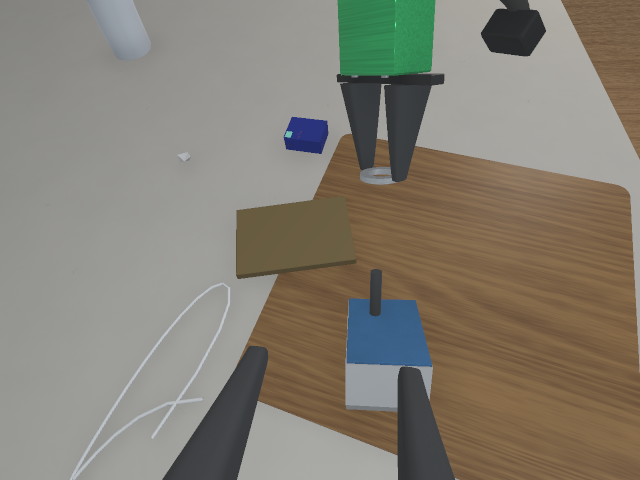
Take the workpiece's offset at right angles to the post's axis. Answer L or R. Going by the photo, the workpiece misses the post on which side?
R

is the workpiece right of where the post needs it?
yes

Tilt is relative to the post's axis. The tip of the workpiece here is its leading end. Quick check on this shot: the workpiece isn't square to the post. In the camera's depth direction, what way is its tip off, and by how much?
Away from the camera, 3°

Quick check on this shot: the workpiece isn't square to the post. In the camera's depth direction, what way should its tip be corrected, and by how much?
Toward the camera, 3°

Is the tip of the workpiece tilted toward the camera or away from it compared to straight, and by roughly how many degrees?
Away from the camera, 3°
